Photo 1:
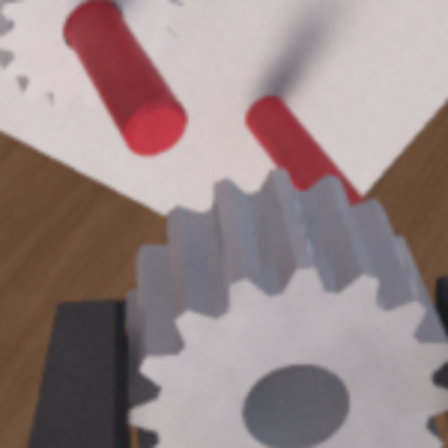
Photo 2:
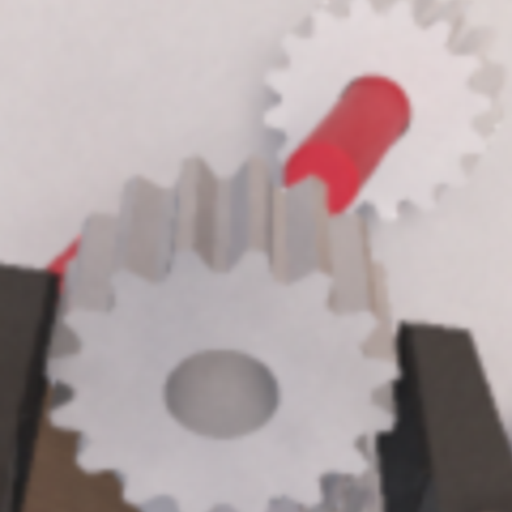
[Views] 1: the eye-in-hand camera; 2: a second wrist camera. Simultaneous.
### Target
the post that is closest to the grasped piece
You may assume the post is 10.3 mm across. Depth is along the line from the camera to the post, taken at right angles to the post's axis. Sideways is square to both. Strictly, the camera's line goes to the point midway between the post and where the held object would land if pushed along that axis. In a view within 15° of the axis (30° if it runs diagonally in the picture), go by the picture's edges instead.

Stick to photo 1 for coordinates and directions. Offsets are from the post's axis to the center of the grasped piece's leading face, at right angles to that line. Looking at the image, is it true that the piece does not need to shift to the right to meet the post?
Yes
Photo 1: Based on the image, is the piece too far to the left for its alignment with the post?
No
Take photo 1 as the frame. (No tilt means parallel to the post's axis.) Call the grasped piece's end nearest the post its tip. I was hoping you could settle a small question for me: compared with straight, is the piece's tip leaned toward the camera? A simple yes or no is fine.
No
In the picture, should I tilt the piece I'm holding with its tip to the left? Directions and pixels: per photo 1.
Yes
